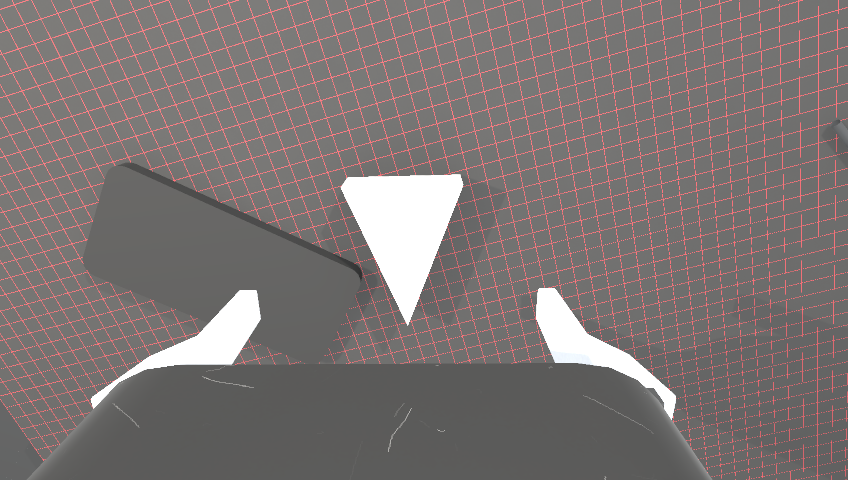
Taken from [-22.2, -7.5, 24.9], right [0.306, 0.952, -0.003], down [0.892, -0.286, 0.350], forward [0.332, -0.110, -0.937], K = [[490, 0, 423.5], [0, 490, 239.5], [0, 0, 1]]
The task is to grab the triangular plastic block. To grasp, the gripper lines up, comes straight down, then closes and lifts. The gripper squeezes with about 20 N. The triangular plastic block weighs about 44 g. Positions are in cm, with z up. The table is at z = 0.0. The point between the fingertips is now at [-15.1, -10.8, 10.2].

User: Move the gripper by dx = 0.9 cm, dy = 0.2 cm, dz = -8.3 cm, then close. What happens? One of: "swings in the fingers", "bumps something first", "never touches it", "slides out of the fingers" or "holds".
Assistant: holds

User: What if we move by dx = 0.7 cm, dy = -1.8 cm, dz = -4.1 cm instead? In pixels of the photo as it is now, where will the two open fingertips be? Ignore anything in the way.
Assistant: [259, 285] and [479, 283]

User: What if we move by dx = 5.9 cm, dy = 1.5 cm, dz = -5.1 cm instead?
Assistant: [373, 352] and [573, 351]
